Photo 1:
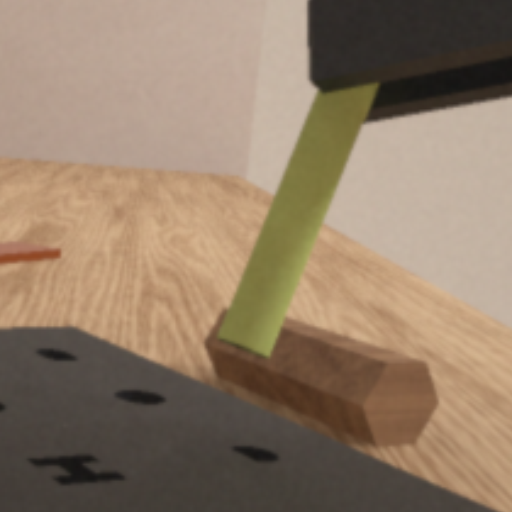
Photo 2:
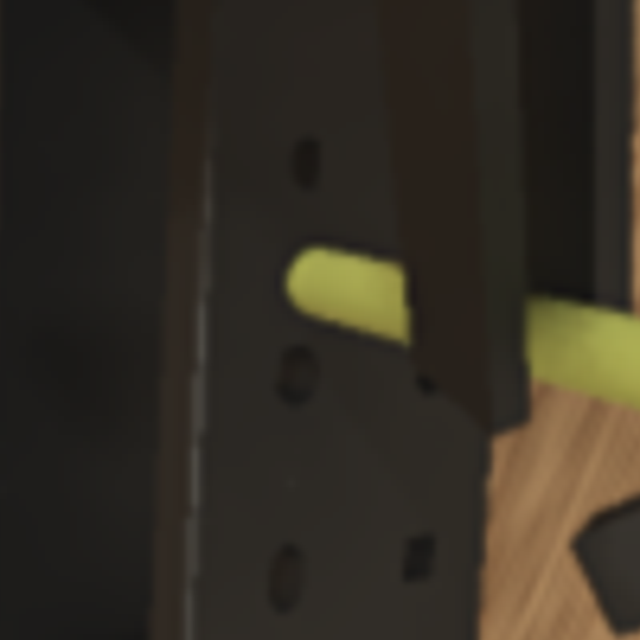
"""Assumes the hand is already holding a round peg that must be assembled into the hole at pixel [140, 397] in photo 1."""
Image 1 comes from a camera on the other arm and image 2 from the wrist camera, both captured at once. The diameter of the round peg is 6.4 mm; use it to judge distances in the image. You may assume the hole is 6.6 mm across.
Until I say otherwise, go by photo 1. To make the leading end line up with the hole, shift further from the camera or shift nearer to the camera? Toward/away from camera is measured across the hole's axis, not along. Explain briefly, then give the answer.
Photo 1: leading end at (242, 347), hole at (140, 397)
Photo 2: leading end at (318, 282), hole at (297, 375)
Let g be the gap along the axis, d the offset away from photo 1's camera, and s the offset to the right in photo 1
s ≈ 11.6 mm
In photo 1 it looks 7.3 mm out along the axis: 0.97 g + 0.25 d - 0.01 s = 7.3
In photo 2 it looks -9.5 mm across the axis (down is positive): 0.86 d - 0.51 s = -9.5
Solving: g = 8.7 mm, d = -4.2 mm
So: Further
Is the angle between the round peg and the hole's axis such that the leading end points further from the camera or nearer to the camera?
Nearer
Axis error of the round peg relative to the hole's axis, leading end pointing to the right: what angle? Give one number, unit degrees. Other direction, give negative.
-16
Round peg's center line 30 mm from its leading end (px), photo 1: (334, 120)
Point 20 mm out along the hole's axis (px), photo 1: (155, 242)
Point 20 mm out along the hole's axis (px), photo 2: (441, 397)
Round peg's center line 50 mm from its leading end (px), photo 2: (593, 351)
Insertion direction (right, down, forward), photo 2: [-0.81, -0.15, 0.56]
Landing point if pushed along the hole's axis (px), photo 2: (256, 275)
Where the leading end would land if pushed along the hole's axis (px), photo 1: (234, 418)
